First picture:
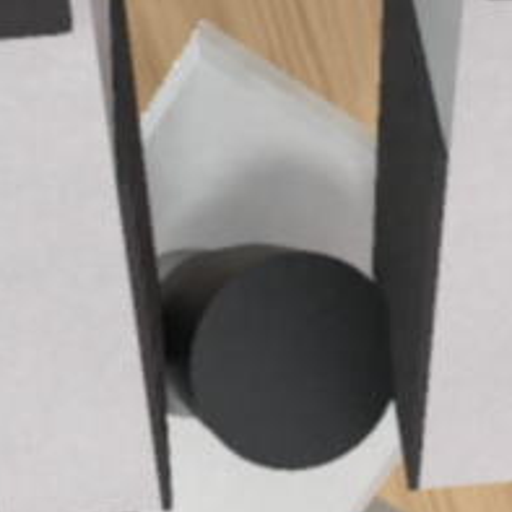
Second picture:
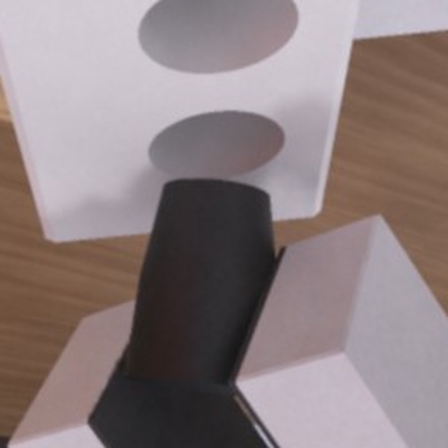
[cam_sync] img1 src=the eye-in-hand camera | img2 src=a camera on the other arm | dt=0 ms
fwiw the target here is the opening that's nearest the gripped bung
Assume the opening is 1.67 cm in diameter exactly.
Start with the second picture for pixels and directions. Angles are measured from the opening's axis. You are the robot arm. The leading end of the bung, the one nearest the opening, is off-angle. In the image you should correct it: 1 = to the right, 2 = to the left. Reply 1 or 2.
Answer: 2

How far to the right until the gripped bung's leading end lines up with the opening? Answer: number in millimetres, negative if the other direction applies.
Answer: 0.8

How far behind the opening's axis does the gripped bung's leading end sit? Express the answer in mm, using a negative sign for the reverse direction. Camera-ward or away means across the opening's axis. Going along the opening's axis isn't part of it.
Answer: 3.2

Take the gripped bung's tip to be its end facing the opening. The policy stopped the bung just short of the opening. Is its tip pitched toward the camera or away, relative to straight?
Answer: Its tip is pitched toward the camera.
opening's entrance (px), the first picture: [194, 334]
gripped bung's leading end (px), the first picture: [217, 320]
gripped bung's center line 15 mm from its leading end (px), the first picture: [268, 347]
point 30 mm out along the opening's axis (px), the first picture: [180, 431]
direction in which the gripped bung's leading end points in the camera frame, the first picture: [-0.29, -0.18, 0.94]
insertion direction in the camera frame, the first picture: [0.01, -0.27, 0.96]
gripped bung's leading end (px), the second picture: [216, 192]
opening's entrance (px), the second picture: [216, 147]
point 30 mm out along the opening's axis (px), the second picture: [255, 398]
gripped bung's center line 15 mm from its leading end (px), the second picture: [205, 319]
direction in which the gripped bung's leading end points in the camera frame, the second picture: [0.12, -0.91, 0.39]
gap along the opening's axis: 4.3 mm
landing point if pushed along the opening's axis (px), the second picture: [211, 160]
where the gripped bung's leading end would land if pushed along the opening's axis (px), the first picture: [218, 309]

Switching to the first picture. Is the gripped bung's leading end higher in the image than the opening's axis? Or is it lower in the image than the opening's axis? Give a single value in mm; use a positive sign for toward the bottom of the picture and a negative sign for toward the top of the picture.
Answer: -2.4

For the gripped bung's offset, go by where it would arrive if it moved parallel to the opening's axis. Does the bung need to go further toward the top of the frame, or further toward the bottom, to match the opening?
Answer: Further toward the bottom
